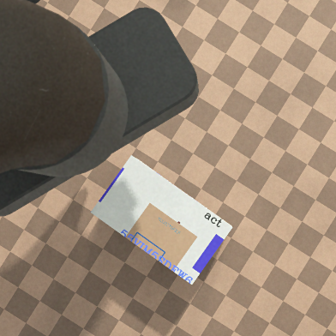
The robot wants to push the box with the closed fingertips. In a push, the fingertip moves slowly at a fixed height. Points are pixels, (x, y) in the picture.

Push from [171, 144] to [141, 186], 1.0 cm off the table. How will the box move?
It slides, and turns counterclockwise by about 25° (seen from above).
